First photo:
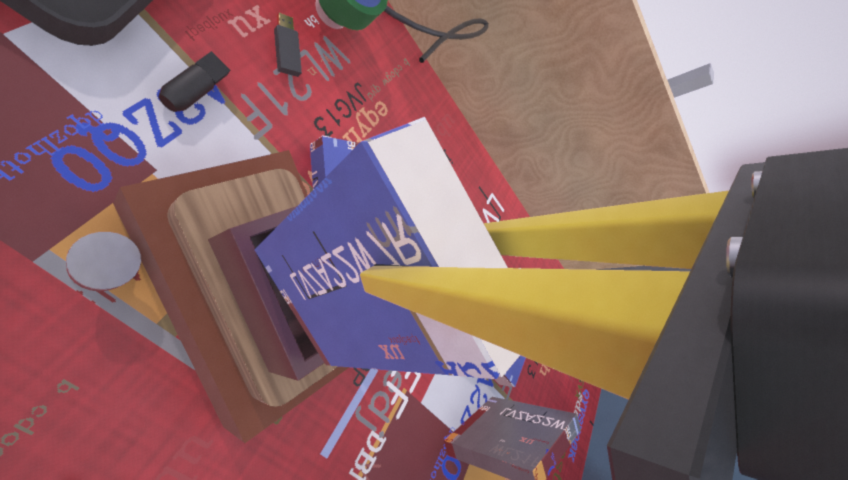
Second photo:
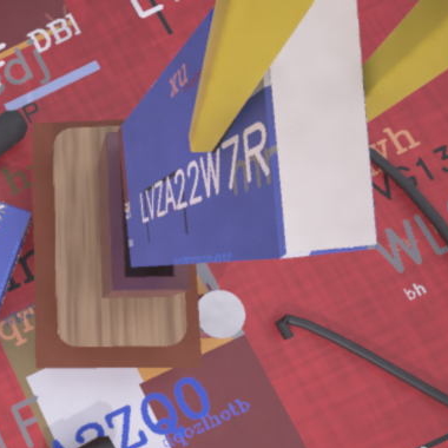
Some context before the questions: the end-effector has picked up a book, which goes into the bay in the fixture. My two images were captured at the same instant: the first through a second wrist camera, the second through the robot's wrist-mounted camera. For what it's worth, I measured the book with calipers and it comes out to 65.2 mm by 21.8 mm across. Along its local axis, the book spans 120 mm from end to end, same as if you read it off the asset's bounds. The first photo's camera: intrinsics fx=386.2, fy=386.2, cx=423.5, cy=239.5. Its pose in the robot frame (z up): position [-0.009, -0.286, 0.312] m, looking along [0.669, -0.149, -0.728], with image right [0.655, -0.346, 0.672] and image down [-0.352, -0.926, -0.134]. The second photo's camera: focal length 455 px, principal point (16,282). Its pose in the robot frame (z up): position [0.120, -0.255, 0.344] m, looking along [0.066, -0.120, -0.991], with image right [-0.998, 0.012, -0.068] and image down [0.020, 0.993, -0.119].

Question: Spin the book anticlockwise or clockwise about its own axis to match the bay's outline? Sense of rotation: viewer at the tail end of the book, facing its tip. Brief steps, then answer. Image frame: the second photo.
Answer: Across its tip, its midline runs from (140,129) to (153,263)
Matched to the bay, that would run from (146,129) to (147,264)
So it's rolled about 5° anticlockwise
=> Clockwise

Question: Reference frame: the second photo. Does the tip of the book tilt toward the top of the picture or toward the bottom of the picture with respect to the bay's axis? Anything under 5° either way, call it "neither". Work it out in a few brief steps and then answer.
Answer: Tip at (146,196)
50 mm back along its center line: (188,173)
If it were straight, that would be at (175,155)
The difference has a component of 18.1 px toward the bottom of the picture
At about 2.62 px/mm, that's 18.1 / 2.62 = 6.9 mm
Its tail end leans asin(6.9 / 50) = 8° that way, so its tip points toward the top of the picture
=> Up

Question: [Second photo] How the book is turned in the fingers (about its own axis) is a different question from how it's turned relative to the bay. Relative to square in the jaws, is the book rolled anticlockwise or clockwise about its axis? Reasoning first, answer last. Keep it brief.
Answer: Across its tip, its midline runs from (140,129) to (153,263)
Square in the fingers, that would run from (145,129) to (147,264)
So it's rolled about 5° anticlockwise
=> Anticlockwise

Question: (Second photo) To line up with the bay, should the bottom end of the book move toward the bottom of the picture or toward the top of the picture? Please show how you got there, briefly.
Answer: Tip at (146,196), bay at (146,208)
Gap along the axis ≈ 5.6 mm
Pushed straight in, it lands at (144,200)
Its miss has a component of 8.7 px toward the top of the picture
Scale that way ≈ 1.99 px/mm
Offset = 8.7 / 1.99 = 4.4 mm
=> Down
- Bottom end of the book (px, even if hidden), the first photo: (309,296)
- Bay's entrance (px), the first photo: (299,290)
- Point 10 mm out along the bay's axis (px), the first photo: (308,289)
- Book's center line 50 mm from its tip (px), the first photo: (349,282)
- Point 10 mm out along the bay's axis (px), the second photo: (151,202)
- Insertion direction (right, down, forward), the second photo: [0.07, 0.12, 0.99]
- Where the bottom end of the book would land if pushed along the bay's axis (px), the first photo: (304,296)

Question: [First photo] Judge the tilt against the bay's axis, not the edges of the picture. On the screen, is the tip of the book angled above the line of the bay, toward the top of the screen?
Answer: No

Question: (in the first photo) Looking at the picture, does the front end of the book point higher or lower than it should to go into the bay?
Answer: lower
